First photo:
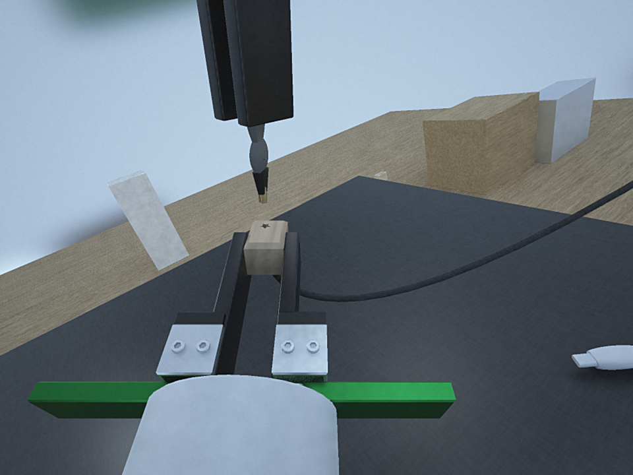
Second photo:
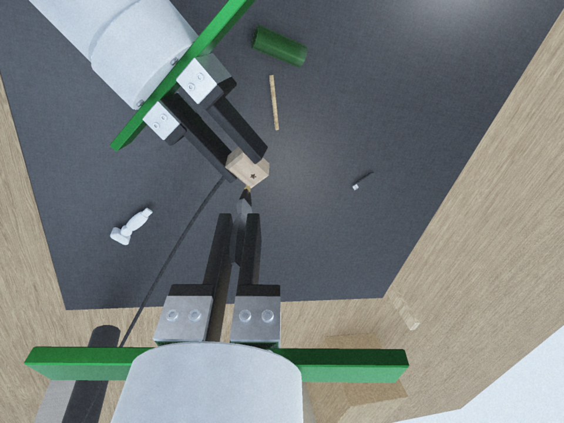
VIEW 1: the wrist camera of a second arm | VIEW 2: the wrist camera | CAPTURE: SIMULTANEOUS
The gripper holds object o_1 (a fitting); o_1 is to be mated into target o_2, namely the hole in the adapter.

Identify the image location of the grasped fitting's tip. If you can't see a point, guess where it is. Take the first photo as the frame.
(263, 202)
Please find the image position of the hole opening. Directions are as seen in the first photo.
(265, 225)
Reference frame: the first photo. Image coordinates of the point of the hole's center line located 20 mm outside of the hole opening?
(261, 185)
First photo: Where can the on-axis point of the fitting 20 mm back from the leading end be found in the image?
(259, 157)
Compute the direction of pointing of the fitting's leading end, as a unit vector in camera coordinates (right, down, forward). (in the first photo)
[0.00, 0.85, 0.53]
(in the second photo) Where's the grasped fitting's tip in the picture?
(247, 187)
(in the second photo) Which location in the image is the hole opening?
(253, 176)
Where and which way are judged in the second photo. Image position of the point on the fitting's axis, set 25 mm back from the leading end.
(243, 215)
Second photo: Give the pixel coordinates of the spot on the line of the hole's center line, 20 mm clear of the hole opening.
(250, 195)
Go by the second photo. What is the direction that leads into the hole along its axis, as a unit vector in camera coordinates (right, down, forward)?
[0.00, -0.69, 0.73]
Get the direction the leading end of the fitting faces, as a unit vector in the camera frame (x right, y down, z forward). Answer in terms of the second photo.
[0.00, -0.69, 0.73]
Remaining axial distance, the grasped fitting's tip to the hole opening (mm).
13.4 mm
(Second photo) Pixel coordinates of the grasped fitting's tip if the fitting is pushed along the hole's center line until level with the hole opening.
(249, 174)
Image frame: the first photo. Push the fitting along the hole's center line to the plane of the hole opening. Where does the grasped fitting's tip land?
(266, 228)
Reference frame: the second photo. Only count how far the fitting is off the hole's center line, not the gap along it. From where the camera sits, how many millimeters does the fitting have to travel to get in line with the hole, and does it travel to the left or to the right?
2.5 mm, to the right
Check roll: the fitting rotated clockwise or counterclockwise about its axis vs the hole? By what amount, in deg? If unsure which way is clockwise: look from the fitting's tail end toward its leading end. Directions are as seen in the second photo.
Unclear from this view: probably between 20° clockwise and 20° counterclockwise. A closer look or another angle would help.
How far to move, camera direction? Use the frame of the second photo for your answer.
1.0 mm away from the camera.
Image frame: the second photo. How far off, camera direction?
1.0 mm too close to the camera.
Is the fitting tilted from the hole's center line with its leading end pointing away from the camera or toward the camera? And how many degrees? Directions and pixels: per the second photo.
0°
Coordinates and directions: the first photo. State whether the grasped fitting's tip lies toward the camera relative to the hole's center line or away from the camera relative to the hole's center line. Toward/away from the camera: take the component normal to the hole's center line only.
Toward
